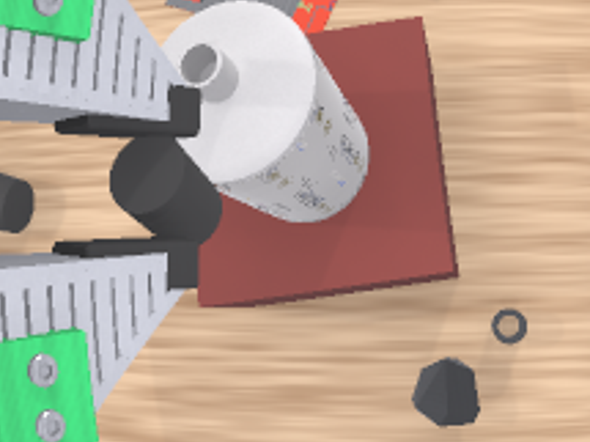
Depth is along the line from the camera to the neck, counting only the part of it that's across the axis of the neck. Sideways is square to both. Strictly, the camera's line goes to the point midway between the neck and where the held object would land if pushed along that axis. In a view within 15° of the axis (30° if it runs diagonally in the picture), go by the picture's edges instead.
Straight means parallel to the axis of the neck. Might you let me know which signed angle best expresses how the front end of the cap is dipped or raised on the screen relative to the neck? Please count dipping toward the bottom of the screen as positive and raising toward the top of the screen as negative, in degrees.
+12°

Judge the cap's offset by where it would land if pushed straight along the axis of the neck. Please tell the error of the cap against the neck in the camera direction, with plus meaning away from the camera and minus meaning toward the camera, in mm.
-18 mm

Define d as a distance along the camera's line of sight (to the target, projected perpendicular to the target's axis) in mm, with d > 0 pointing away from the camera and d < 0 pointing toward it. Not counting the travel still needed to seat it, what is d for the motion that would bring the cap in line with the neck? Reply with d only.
18

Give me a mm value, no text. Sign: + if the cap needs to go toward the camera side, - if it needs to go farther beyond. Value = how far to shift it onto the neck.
-18

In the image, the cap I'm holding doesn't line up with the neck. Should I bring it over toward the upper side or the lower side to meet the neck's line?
upper
